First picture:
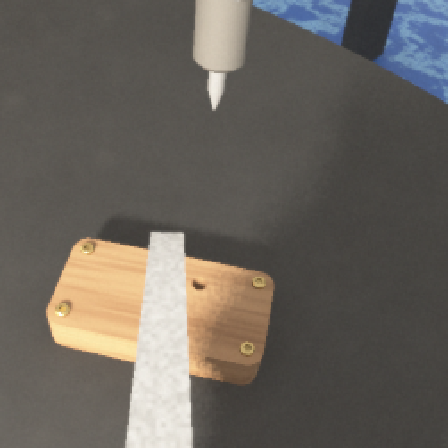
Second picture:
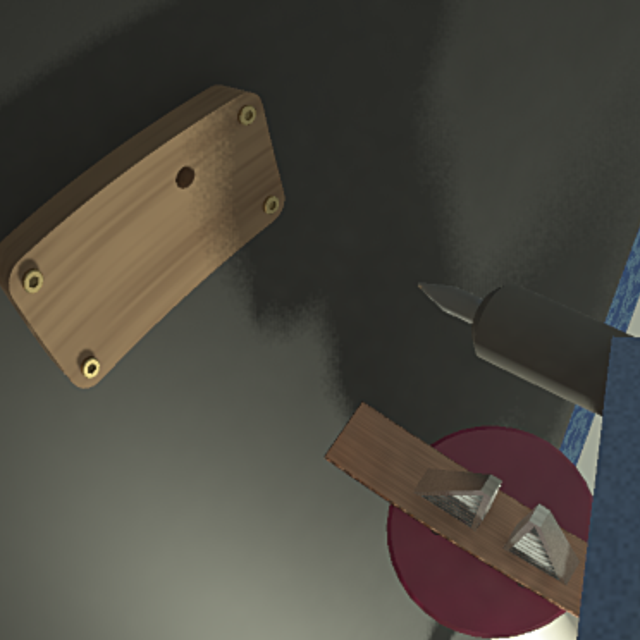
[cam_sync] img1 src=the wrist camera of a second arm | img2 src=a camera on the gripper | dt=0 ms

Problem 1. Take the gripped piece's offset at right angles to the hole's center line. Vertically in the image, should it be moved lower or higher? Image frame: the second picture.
Higher

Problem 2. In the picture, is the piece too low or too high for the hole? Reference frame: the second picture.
It's too low in the picture.

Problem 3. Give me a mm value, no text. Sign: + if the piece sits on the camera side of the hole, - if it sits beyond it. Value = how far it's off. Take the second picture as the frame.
1

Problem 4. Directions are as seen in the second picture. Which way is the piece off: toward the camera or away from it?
Toward the camera, 1 mm.

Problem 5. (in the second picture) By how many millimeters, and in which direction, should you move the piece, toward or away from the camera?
1 mm away from the camera
